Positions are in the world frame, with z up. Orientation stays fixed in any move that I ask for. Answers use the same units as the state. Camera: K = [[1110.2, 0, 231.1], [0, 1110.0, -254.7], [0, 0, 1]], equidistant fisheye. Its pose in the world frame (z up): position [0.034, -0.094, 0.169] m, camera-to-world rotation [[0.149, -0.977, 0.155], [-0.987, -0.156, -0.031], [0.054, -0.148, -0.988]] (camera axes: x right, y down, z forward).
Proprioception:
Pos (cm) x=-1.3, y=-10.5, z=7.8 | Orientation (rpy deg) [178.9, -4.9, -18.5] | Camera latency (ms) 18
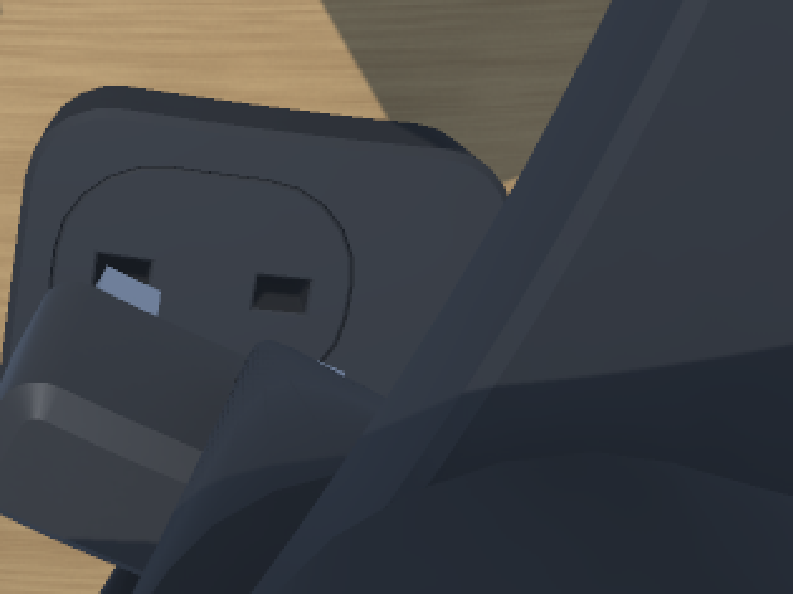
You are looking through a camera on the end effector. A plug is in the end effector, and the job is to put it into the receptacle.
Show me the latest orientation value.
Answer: [178.9, -4.9, -18.5]
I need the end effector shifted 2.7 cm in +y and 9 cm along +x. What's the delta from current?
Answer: x=9.0, y=2.7, z=0.0
